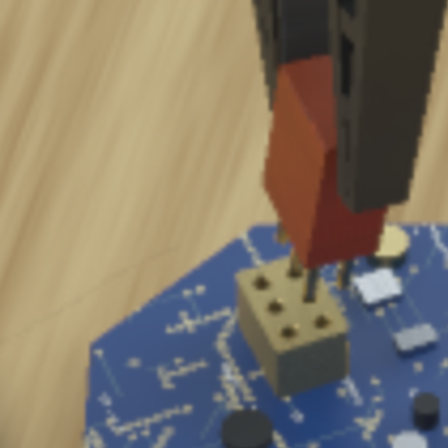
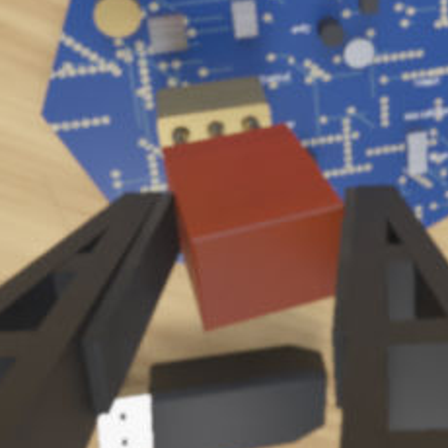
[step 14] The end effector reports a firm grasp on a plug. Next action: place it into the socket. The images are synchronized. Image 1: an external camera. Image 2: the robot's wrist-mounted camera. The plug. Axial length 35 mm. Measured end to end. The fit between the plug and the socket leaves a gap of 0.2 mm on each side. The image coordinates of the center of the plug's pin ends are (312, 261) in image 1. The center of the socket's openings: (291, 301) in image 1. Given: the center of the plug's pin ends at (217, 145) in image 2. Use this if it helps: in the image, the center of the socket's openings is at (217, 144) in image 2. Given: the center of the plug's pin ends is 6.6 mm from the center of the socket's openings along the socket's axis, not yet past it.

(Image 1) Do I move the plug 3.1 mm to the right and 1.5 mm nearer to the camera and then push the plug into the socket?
Not yet. That move goes the wrong way. Tilt the plug's back end 7.1° to the left and 3.1° further from the camera, pivoting on its leading end. Shift the plug 3.1 mm to the left and 1.5 mm nearer to the camera. Then slide it straight in.

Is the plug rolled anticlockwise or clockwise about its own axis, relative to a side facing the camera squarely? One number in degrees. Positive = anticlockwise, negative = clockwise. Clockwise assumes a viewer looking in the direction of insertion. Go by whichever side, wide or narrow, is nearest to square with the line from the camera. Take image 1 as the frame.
29.8
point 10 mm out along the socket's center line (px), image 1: (290, 253)
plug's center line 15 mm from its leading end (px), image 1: (324, 193)
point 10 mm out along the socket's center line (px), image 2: (224, 178)
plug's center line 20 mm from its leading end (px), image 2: (246, 207)
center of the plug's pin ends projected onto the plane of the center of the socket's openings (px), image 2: (213, 124)
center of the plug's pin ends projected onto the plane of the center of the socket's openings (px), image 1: (313, 292)
